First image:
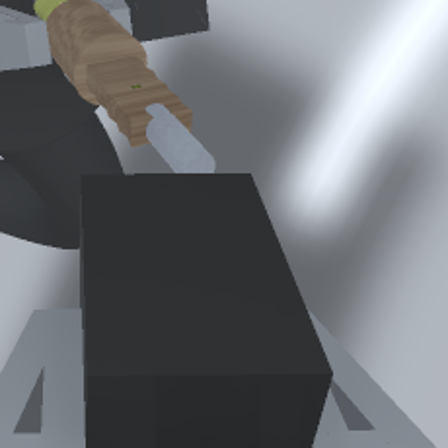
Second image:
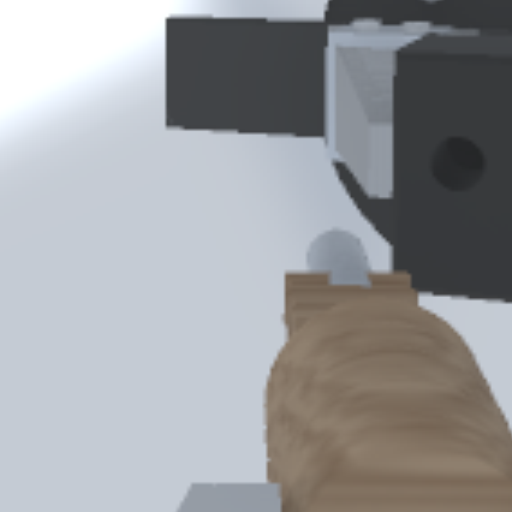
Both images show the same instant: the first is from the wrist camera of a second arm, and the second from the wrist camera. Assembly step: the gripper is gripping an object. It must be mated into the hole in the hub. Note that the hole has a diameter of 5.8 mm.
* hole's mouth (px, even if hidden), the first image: [166, 258]
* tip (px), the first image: [198, 170]
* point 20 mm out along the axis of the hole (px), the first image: [145, 147]
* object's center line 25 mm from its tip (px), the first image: [126, 87]
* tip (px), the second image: [336, 257]
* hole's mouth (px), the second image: [457, 164]
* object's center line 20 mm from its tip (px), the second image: [357, 338]
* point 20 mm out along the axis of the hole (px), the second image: [424, 208]
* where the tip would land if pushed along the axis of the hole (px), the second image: [384, 204]
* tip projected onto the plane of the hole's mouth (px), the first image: [234, 291]

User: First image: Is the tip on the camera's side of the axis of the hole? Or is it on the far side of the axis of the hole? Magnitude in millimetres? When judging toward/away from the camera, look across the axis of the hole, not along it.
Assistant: 6.8 mm to the far side

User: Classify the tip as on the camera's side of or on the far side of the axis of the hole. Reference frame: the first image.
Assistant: far side

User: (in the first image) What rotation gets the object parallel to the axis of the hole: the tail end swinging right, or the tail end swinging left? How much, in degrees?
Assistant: 18.4° right

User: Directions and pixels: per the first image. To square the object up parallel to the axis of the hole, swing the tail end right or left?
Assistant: right

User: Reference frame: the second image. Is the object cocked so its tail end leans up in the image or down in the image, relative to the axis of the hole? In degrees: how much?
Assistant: 0.9° down

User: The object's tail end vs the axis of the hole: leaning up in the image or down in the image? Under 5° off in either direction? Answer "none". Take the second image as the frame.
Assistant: none
